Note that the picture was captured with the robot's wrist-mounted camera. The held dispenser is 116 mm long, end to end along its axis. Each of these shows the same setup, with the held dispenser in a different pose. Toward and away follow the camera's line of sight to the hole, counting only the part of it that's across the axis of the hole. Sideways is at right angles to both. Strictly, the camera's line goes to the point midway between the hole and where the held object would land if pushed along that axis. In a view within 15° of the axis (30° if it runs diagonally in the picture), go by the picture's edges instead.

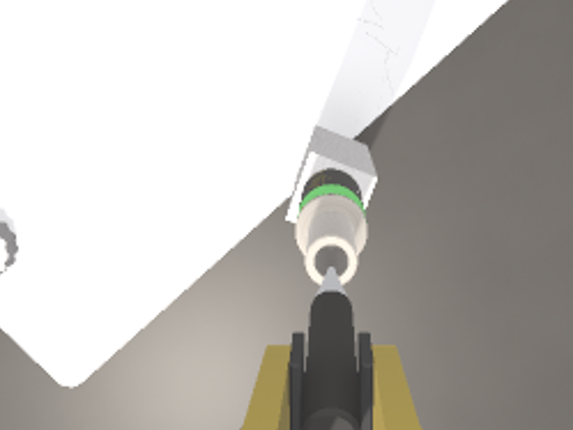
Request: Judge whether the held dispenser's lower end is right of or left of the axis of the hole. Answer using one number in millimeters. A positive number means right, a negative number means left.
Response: 0.0

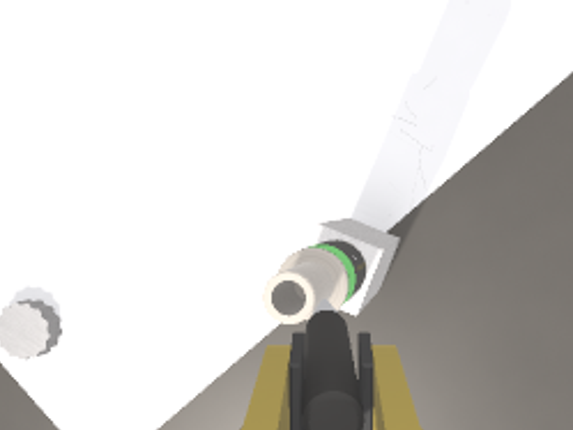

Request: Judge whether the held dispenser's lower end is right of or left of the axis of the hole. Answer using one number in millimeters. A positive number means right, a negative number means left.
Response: 10.3

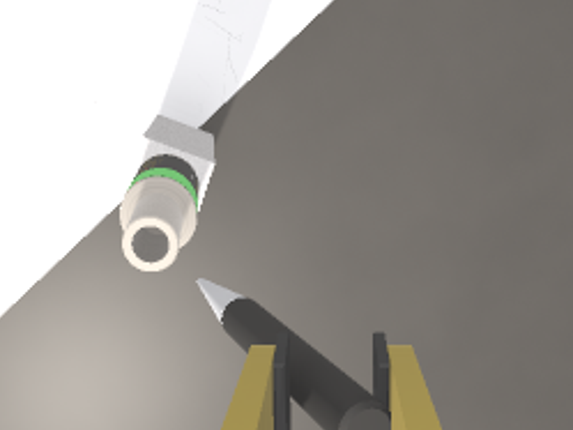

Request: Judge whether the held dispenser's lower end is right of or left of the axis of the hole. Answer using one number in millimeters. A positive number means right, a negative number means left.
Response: 12.6

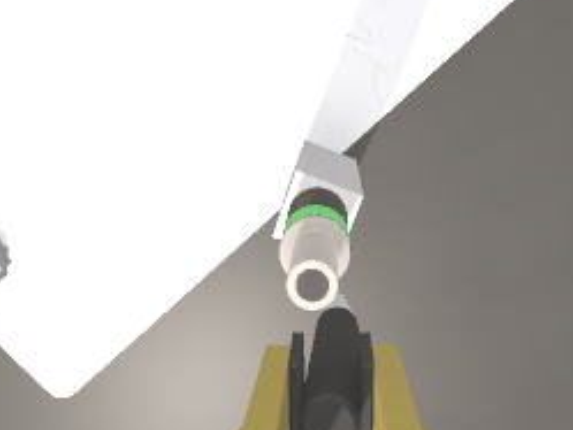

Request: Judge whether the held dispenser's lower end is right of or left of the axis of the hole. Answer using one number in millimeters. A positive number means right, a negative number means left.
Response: 7.8

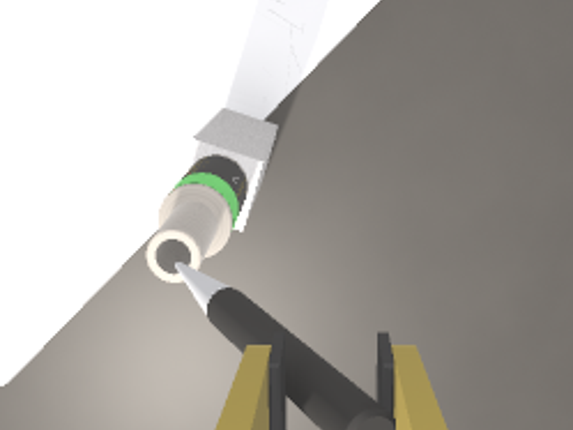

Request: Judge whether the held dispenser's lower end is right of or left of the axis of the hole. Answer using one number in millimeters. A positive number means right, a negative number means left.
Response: 2.2

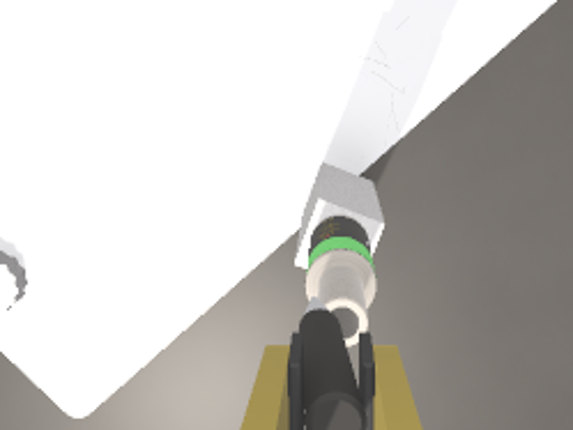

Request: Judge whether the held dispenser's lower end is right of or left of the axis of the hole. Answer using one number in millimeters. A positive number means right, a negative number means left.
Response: -7.9

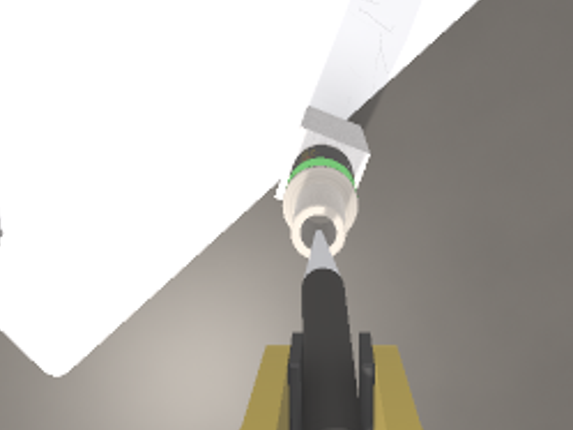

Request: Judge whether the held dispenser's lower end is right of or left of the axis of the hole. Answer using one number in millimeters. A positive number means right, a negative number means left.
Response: 0.2

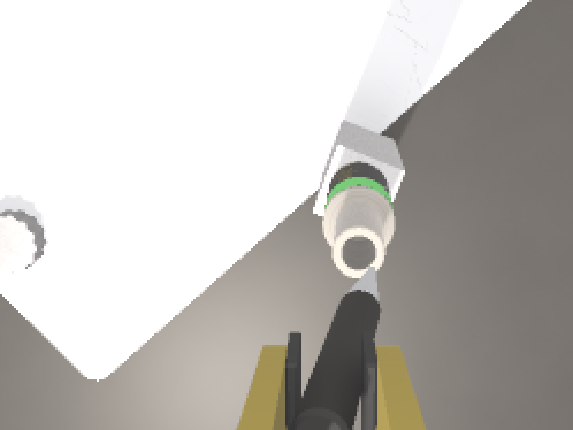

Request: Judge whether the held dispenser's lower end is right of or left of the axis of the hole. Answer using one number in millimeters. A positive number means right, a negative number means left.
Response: 3.6
